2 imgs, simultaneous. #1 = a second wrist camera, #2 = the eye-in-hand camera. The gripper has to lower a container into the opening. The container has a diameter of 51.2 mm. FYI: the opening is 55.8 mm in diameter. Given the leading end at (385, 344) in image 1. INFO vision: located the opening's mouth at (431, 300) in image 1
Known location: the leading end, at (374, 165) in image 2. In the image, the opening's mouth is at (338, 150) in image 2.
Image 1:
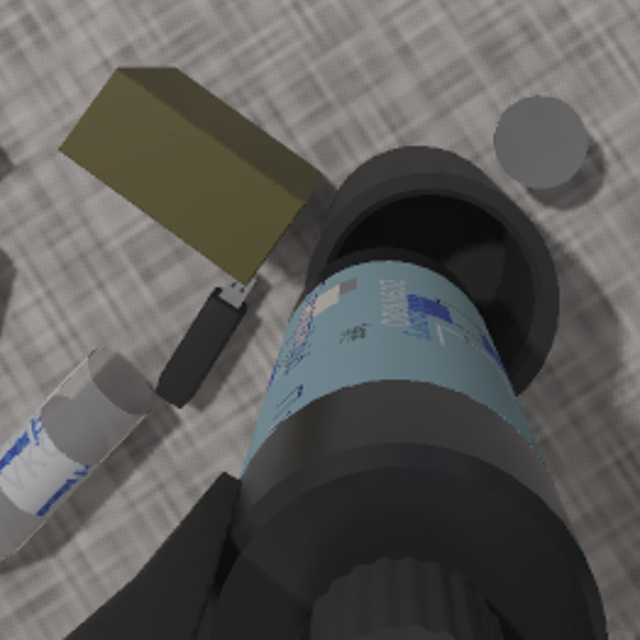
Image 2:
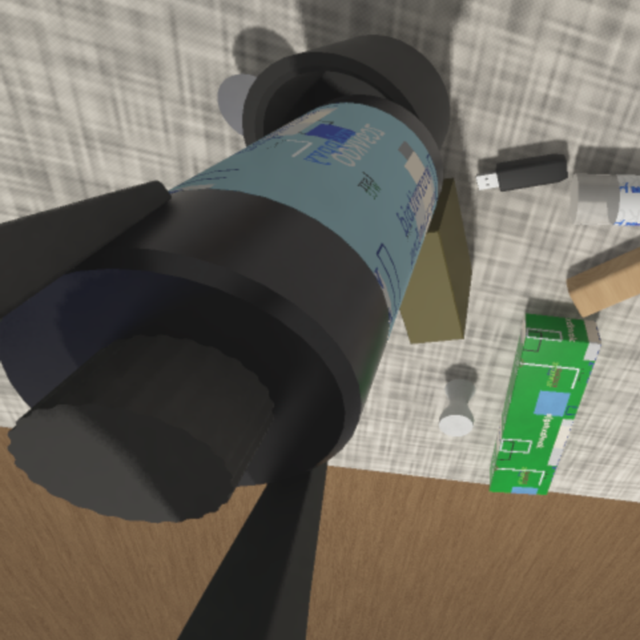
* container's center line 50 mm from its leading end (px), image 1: (390, 434)
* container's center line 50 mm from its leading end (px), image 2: (326, 225)
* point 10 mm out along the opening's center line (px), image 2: (329, 159)
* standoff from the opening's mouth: 8 mm
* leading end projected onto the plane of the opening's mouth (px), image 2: (380, 158)
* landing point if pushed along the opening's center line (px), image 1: (385, 334)
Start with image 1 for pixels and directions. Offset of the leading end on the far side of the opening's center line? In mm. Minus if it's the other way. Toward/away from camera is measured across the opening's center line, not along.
8
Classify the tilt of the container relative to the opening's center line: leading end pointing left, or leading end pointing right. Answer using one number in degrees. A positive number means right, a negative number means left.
-1
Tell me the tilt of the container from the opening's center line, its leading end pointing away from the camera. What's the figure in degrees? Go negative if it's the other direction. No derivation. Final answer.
0
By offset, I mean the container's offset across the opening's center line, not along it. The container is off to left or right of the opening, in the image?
Left
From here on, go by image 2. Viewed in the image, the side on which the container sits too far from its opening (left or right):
Right
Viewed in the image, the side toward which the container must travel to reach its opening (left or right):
Left
